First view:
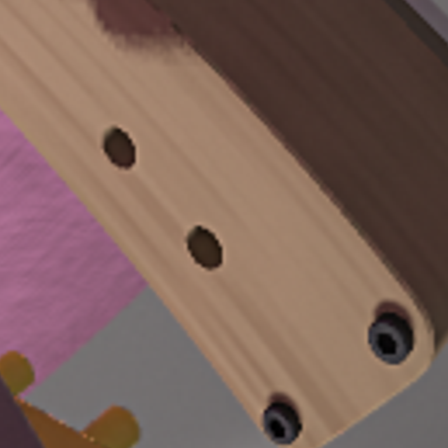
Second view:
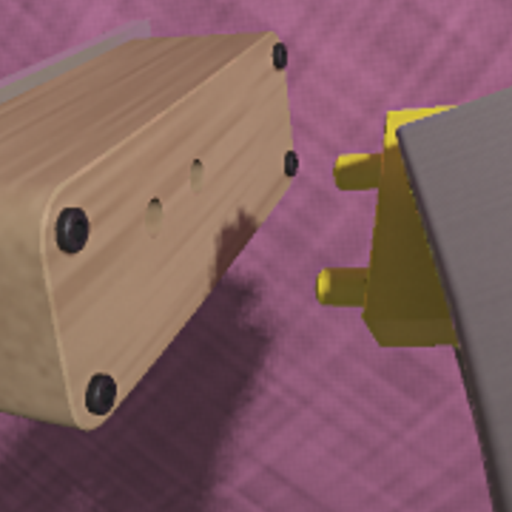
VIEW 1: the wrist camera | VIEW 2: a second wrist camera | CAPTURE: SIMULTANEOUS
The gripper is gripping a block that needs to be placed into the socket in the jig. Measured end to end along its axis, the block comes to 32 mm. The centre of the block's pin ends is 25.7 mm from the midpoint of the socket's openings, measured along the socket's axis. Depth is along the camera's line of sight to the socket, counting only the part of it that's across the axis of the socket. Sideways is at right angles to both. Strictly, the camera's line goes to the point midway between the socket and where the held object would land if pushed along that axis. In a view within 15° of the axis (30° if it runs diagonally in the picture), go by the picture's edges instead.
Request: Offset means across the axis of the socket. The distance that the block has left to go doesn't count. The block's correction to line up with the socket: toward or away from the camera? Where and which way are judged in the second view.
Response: Away
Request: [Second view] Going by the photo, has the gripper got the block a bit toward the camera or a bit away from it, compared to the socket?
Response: A bit toward the camera, 10.8 mm.
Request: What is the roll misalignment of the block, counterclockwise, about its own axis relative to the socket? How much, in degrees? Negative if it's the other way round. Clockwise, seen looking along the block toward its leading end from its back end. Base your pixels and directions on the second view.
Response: 39.1
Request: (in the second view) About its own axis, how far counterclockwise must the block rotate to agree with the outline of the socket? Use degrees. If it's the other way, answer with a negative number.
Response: -39.1
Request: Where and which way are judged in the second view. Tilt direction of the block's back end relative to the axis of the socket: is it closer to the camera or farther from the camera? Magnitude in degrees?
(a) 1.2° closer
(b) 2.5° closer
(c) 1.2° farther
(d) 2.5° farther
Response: b
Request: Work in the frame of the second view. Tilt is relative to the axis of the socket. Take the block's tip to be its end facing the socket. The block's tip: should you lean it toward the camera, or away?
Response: toward
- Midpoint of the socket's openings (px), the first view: x=161, y=197
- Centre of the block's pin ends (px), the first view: x=73, y=392
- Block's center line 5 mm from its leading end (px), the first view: x=40, y=419
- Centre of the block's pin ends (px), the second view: x=328, y=228
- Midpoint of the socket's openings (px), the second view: x=176, y=196
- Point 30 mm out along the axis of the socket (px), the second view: x=378, y=197
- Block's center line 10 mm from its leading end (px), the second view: x=406, y=226
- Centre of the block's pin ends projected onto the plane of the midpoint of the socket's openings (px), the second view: x=143, y=222
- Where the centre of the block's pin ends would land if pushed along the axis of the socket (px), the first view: x=219, y=272
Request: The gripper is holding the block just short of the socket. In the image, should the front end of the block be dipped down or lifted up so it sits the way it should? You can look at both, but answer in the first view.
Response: down
